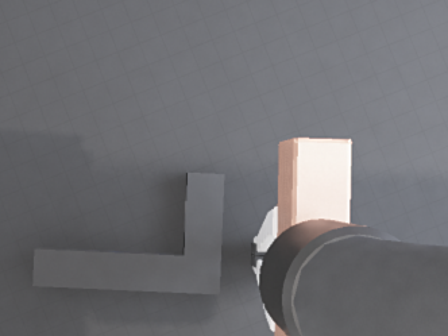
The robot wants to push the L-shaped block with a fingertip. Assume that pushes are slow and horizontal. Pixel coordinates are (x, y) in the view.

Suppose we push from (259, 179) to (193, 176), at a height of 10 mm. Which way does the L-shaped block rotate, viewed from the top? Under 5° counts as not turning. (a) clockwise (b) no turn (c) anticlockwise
c

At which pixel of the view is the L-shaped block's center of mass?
(150, 253)

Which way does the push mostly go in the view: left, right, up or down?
left
